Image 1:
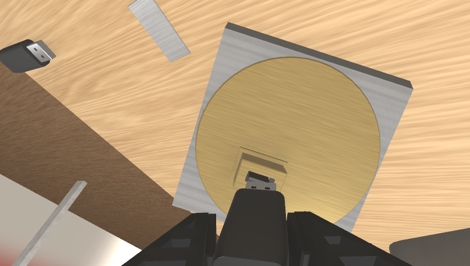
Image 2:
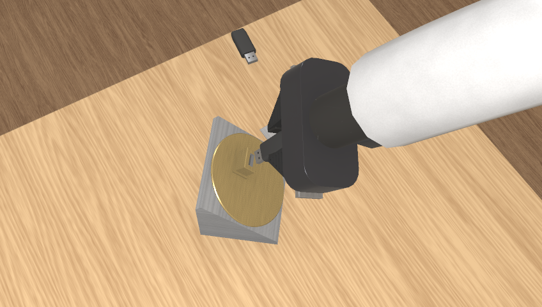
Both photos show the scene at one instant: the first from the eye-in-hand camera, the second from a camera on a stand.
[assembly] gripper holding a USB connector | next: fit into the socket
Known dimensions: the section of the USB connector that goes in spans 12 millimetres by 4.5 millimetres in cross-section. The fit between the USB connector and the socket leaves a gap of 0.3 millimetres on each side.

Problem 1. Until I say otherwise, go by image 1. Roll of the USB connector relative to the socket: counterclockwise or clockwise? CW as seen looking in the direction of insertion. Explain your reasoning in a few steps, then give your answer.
Across its tip, its midline runs from (246, 185) to (275, 188)
Matched to the socket, that would run from (247, 182) to (275, 192)
So it's rolled about 17° counterclockwise
Answer: Counterclockwise
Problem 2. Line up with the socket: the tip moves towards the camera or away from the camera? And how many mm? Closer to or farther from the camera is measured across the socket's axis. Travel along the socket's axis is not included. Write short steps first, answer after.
Image 1: tip at (261, 187), socket at (259, 180)
Image 2: tip at (256, 158), socket at (251, 160)
Let g be the gap along the axis, d the offset away from image 1's camera, and s the offset to the right in image 1
s ≈ 0.1 mm
In image 1 it looks 2.8 mm out along the axis: 0.34 g + 0.94 d = 2.8
In image 2 it looks 5.3 mm out along the axis: 0.71 g - 0.69 d - 0.14 s = 5.3
Solving: g = 7.7 mm, d = 0.2 mm
Answer: 0.2 mm towards
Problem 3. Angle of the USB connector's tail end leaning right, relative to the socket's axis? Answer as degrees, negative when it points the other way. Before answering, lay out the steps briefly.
Tip at (261, 187)
30 mm back along its center line: (255, 231)
If it were straight, that would be at (268, 225)
The difference has a component of 13.7 px left
At about 3.47 px/mm, that's 13.7 / 3.47 = 3.9 mm
Its tail end leans asin(3.9 / 30) = 7° that way, so its tip points right
Answer: -7
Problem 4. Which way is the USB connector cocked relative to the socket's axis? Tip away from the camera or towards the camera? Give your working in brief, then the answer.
Tip at (261, 187)
30 mm back along its center line: (255, 231)
If it were straight, that would be at (268, 225)
The difference has a component of 4.1 px away from the camera
At about 3.24 px/mm, that's 4.1 / 3.24 = 1.3 mm
Its tail end leans asin(1.3 / 30) = 2° that way, so its tip points towards the camera
Answer: Towards
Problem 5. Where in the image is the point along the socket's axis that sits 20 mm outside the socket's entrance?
(263, 199)
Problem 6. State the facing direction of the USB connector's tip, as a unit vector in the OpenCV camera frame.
[0.17, -0.21, 0.96]
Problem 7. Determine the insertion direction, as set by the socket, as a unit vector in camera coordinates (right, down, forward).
[0.05, -0.14, 0.99]
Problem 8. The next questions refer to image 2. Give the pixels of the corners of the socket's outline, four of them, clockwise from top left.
(250, 153), (254, 155), (252, 167), (248, 164)
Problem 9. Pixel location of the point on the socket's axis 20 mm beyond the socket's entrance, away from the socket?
(265, 154)
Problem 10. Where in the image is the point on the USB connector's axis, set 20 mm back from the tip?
(270, 149)
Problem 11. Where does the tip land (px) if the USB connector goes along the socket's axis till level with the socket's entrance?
(251, 160)
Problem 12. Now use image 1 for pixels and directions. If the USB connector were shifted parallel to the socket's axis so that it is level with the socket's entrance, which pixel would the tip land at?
(260, 180)
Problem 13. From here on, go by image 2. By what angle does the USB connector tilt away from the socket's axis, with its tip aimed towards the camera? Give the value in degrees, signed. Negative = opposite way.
-1
